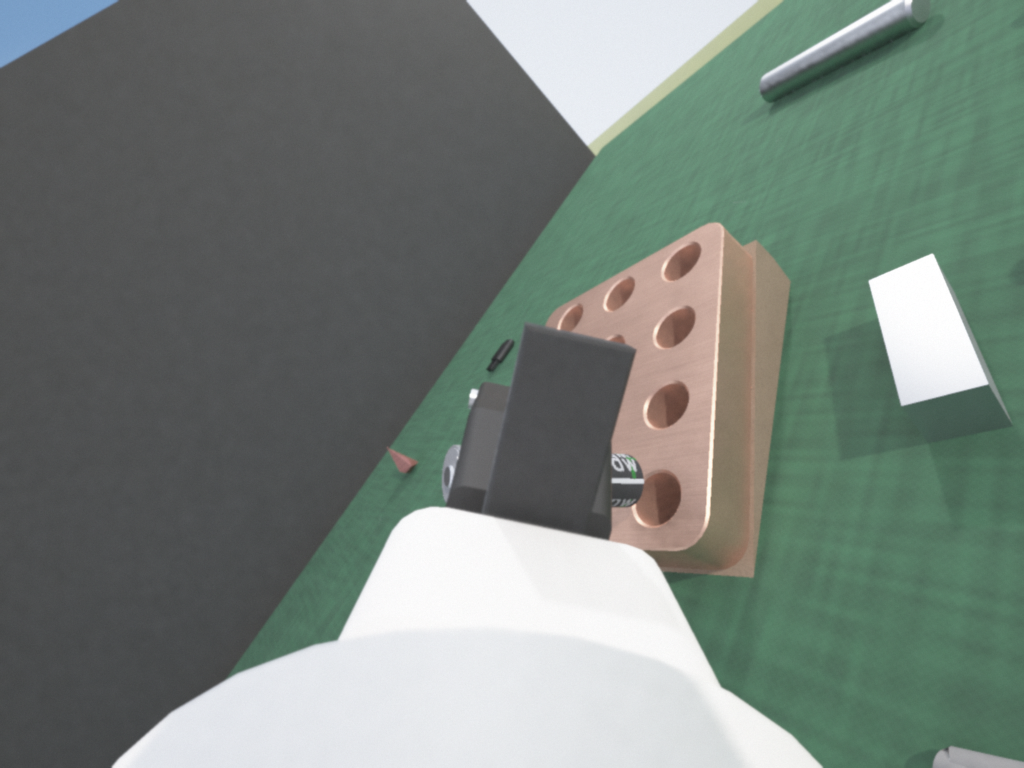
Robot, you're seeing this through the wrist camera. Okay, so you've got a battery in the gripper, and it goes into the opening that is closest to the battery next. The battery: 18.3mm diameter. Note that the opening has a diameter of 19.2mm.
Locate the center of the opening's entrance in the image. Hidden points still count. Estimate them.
(655, 497)
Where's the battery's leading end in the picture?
(626, 480)
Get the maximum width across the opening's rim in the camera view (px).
55 px
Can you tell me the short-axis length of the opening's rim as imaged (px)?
43 px
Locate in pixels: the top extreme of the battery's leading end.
(631, 455)
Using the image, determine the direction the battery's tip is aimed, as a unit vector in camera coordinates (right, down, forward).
[0.89, 0.11, 0.45]
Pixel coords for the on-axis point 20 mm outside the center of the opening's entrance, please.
(616, 476)
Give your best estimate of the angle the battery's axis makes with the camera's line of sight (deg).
49°
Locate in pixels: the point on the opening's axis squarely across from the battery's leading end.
(638, 488)
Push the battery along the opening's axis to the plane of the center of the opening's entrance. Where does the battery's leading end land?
(643, 489)
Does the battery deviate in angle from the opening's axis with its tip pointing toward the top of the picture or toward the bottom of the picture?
up
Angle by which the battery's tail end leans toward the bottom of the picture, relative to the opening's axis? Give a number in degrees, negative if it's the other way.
+21
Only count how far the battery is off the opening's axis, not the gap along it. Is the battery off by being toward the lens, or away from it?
Away from the lens, 7 mm.
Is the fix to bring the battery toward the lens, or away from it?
Toward the lens, 7 mm.
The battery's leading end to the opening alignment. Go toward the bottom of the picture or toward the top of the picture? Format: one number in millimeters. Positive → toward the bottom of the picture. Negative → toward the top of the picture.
+1
